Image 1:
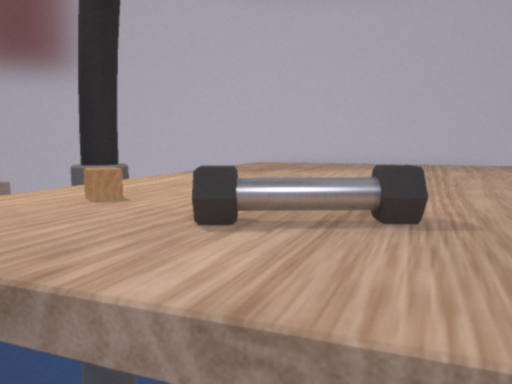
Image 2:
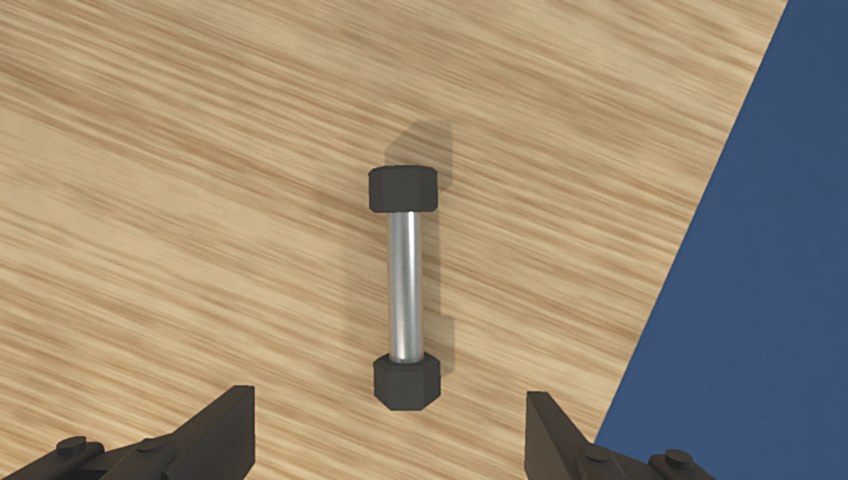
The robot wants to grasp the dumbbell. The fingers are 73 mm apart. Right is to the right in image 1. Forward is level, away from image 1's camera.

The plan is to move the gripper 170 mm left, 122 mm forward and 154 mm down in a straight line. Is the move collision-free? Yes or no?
Yes
